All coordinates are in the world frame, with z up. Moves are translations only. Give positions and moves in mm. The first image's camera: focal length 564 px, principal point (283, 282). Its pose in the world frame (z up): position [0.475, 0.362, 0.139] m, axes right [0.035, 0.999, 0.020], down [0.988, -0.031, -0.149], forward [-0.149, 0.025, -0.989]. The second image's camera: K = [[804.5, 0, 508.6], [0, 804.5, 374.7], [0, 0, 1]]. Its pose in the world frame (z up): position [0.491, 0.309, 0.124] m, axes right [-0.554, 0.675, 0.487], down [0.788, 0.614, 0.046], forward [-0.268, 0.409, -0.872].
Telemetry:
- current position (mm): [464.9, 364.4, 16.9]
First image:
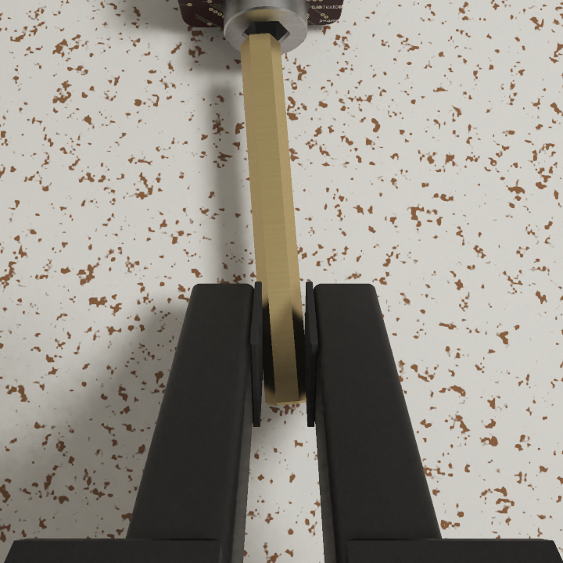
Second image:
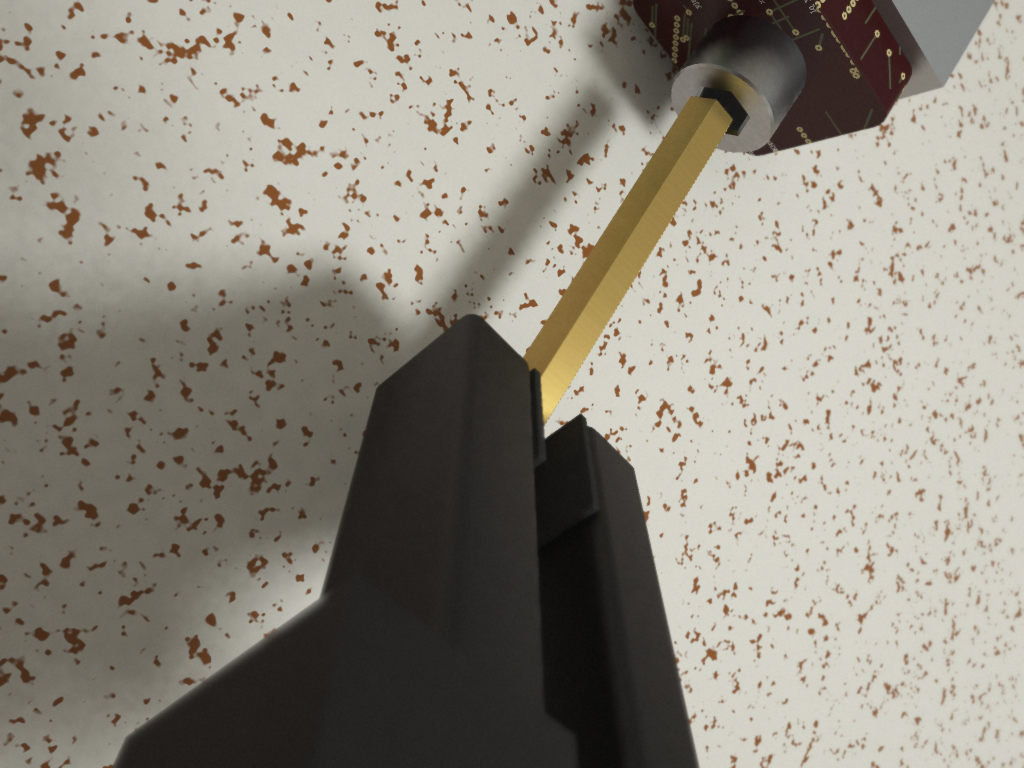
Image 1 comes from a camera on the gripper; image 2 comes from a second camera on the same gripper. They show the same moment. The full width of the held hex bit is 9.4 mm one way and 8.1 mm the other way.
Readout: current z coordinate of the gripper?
16.9
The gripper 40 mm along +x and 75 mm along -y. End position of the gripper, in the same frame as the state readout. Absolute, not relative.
[504.9, 289.4, 16.9]
